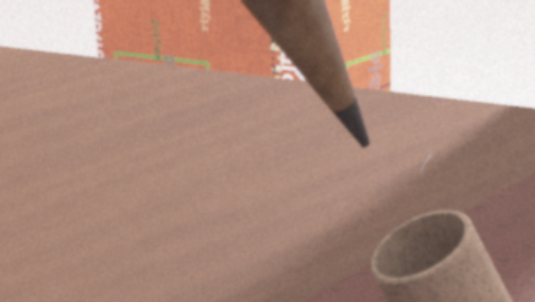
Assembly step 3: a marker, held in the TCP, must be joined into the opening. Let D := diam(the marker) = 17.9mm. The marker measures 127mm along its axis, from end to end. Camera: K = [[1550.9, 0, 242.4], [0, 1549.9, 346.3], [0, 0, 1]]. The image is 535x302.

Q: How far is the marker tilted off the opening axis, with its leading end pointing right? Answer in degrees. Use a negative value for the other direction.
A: 0
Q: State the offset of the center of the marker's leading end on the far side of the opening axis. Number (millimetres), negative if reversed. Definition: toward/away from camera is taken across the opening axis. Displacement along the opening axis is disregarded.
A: 0.1
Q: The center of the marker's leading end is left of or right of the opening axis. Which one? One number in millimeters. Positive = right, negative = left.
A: 0.2
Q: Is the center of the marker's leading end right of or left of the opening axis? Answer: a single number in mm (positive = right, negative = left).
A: 0.2
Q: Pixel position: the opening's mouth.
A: (419, 244)
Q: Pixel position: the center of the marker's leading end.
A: (366, 144)
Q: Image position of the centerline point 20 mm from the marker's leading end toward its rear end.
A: (317, 56)
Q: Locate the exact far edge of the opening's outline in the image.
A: (407, 223)
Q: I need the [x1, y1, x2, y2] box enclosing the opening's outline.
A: [375, 212, 465, 277]
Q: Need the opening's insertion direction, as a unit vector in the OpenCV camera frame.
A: [0.47, 0.72, 0.51]
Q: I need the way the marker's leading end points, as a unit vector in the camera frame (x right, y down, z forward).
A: [0.47, 0.72, 0.51]
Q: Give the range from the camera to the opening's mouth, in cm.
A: 30.1 cm
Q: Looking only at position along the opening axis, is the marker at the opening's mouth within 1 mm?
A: No
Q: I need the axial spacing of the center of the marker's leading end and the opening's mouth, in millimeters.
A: 24.3 mm
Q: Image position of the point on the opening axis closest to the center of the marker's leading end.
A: (365, 145)
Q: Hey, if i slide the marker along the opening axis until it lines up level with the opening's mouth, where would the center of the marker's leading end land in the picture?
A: (420, 244)
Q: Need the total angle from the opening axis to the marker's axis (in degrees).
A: 0°
